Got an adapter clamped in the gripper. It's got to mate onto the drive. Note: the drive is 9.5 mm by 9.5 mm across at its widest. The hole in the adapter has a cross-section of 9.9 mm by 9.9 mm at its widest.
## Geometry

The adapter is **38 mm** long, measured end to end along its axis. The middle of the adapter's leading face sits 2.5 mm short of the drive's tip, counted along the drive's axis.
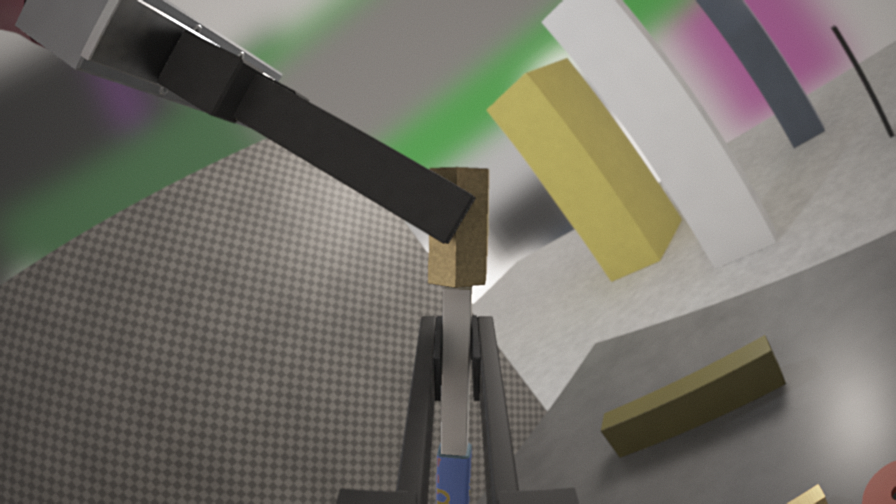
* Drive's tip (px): [458, 287]
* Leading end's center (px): [458, 282]
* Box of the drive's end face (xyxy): [442, 284, 473, 290]
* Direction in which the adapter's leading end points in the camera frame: [-0.02, 0.99, 0.11]
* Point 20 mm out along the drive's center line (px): [459, 229]
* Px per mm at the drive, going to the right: 2.9
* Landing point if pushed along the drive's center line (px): [458, 289]
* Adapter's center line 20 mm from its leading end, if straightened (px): [459, 222]

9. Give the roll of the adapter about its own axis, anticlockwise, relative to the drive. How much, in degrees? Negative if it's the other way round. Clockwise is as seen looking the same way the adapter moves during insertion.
+1

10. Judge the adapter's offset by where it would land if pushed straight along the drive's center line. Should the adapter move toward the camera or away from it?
away

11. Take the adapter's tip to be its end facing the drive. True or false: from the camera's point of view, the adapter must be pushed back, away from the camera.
True
